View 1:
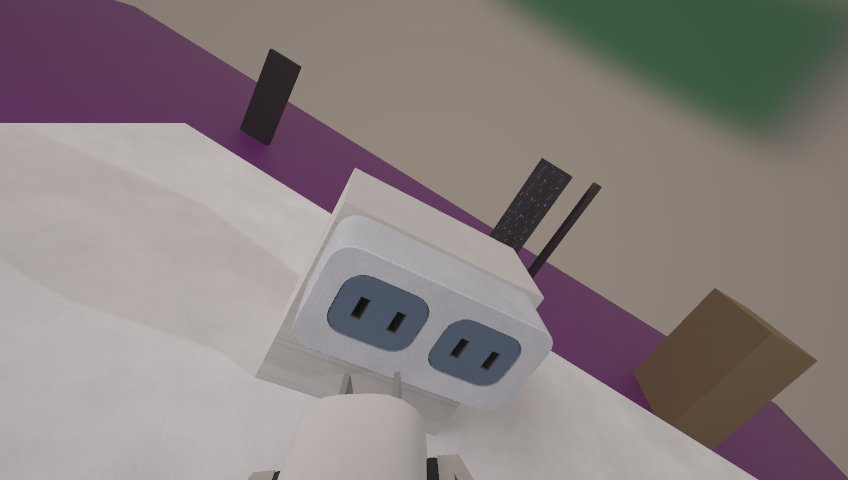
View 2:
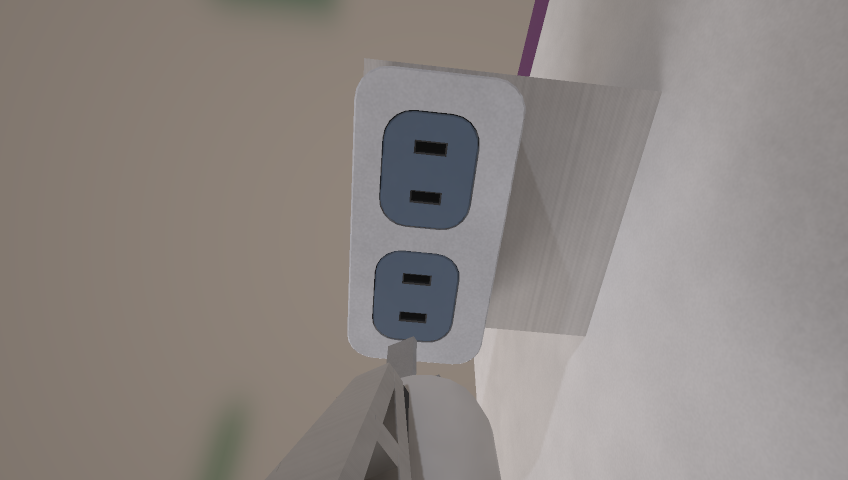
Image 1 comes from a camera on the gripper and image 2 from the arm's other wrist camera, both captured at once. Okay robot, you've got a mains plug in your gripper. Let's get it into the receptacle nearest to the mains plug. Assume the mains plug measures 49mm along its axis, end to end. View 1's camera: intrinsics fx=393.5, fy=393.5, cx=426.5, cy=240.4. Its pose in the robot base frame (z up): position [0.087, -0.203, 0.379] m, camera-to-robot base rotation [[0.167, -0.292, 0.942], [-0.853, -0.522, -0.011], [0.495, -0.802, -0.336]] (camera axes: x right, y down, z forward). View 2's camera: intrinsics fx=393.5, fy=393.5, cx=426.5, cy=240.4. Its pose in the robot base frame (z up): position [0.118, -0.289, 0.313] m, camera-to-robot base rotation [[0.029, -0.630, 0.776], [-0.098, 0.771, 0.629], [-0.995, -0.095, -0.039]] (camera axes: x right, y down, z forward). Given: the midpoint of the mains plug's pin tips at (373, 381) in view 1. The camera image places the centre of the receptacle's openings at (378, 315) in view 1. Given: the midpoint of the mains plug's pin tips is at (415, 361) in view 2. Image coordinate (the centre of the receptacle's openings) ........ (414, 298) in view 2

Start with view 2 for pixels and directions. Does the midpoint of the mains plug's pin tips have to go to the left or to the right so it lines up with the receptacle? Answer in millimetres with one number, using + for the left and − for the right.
1

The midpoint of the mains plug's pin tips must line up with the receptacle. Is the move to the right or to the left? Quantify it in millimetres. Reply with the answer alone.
Left, 1 mm

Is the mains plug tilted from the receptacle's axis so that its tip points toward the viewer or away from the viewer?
Toward

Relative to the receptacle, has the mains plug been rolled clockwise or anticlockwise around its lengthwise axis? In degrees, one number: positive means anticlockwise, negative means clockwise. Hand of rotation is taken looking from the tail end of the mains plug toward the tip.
32

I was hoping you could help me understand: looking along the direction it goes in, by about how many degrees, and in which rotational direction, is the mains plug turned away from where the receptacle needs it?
32° counterclockwise

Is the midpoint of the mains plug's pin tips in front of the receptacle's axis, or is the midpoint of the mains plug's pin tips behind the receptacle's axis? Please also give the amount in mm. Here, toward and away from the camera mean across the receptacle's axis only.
0 mm

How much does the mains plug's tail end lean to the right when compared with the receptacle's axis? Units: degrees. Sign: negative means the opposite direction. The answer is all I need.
1

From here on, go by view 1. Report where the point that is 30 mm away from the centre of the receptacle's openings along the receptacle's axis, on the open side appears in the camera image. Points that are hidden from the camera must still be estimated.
(375, 387)

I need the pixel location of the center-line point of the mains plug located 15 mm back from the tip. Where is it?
(365, 430)

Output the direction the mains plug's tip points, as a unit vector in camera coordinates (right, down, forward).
[0.00, -0.41, 0.91]

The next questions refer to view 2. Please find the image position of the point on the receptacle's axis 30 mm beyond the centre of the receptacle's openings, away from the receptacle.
(410, 370)

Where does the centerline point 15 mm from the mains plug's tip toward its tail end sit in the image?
(414, 418)

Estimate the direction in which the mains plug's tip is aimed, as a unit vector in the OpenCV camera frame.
[-0.01, -0.46, 0.89]

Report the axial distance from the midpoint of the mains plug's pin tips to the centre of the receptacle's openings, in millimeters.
27 mm

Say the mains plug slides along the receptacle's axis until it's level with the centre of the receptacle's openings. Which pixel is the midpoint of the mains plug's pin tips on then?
(418, 299)

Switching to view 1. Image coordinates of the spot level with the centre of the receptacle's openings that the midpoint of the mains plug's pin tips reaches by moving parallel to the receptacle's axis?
(377, 317)

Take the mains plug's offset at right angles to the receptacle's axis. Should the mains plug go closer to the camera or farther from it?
Closer

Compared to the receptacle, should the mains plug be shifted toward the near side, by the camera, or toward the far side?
Toward the near side, 1 mm.
